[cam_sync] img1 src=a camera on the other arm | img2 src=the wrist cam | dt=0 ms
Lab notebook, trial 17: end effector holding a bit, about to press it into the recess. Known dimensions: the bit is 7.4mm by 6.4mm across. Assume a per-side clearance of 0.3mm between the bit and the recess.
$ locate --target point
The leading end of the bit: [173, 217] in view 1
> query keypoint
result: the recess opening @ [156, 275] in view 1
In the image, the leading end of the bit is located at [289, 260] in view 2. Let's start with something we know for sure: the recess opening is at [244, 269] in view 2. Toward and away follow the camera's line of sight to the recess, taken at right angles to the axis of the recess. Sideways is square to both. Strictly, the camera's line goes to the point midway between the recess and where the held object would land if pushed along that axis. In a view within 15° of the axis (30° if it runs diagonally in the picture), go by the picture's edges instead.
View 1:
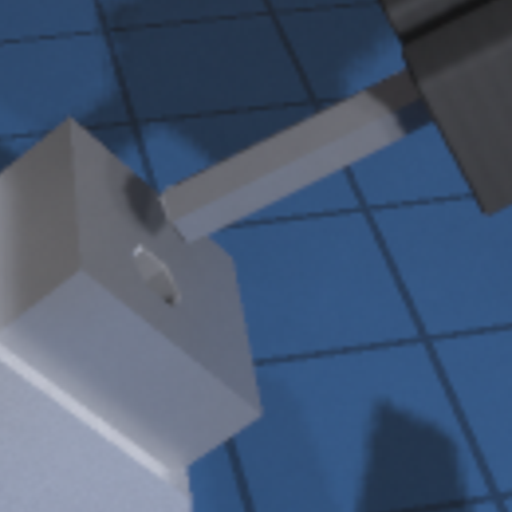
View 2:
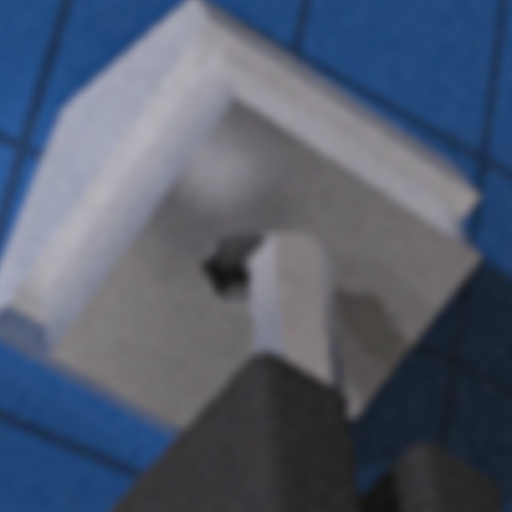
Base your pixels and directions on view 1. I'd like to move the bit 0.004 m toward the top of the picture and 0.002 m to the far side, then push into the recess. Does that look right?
Not yet. That move goes the wrong way. Swing the bit's tail end 10° toward the top of the picture and 7° to the near side, pivoting on its tip. Shift the bit 0.004 m toward the bottom of the picture and 0.002 m to the far side. Then push it straight in.
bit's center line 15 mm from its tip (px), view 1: [292, 158]
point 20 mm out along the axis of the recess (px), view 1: [291, 175]
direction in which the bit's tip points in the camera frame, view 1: [-0.86, 0.44, 0.26]
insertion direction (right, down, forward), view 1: [-0.73, 0.57, 0.38]
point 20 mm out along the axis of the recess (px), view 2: [281, 364]
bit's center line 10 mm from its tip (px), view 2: [295, 326]
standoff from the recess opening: 0.007 m
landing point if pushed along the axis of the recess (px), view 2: [276, 231]
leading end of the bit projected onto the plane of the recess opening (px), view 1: [129, 251]
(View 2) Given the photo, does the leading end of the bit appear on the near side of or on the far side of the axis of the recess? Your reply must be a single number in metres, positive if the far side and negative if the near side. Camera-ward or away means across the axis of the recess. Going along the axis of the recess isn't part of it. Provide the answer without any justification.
-0.002
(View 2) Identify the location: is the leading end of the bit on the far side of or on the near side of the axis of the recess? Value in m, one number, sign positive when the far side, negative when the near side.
-0.002
